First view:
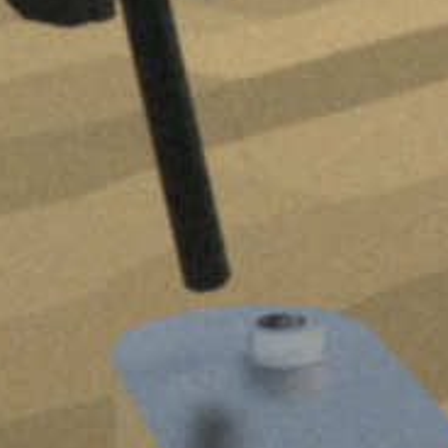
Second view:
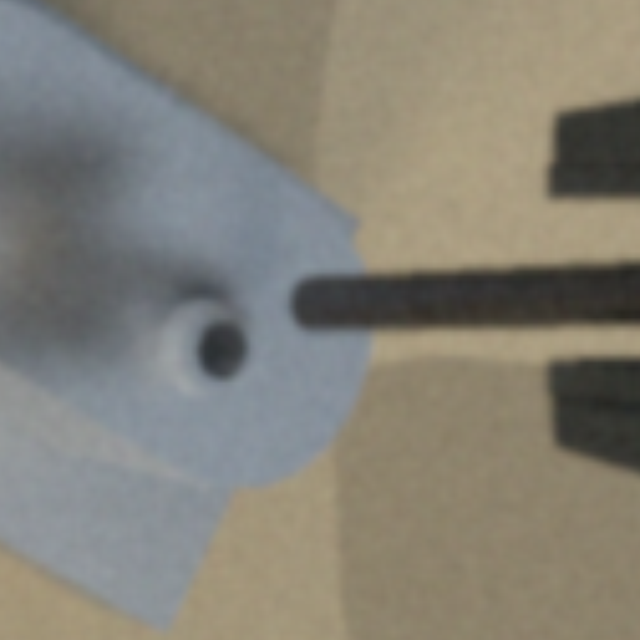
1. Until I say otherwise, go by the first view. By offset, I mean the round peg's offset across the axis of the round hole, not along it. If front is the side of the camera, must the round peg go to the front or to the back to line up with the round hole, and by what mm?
To the front, 1.7 mm.
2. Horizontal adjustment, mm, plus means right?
6.1 mm
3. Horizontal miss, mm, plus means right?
-6.1 mm
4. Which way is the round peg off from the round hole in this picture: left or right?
left
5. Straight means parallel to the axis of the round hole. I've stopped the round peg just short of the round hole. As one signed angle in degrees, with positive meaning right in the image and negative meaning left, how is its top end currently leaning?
-9.1°
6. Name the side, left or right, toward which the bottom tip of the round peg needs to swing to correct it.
left
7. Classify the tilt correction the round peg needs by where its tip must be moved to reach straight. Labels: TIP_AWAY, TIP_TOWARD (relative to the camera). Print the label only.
TIP_AWAY
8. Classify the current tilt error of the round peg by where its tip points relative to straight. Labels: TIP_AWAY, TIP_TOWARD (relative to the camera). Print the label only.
TIP_TOWARD
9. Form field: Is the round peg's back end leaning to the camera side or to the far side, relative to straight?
The back end leans 3.9° to the far side.
